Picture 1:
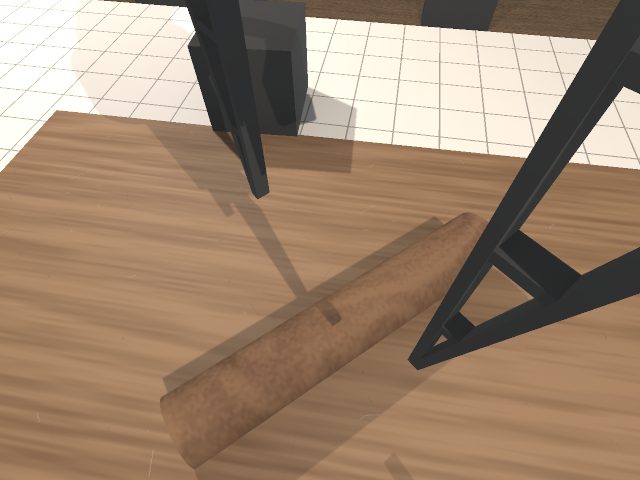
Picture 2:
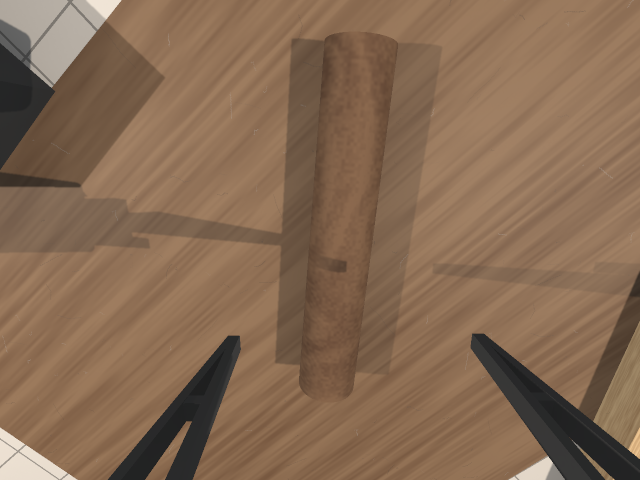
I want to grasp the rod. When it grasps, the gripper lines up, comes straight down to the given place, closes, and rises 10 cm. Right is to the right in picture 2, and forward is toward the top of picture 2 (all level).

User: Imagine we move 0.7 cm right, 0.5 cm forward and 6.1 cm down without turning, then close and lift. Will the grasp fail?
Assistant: No.

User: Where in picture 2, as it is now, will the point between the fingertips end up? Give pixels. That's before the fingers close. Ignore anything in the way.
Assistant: (357, 256)

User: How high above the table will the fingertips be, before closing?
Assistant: 1.7 cm

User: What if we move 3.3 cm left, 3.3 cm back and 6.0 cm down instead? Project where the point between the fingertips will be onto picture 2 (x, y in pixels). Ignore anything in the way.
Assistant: (273, 330)

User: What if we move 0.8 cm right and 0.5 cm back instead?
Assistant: (384, 354)

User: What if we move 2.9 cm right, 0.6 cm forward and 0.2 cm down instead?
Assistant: (455, 320)

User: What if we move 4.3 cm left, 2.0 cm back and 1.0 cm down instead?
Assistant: (221, 377)

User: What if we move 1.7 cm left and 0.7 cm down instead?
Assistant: (298, 329)

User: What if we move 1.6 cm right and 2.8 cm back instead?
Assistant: (403, 419)
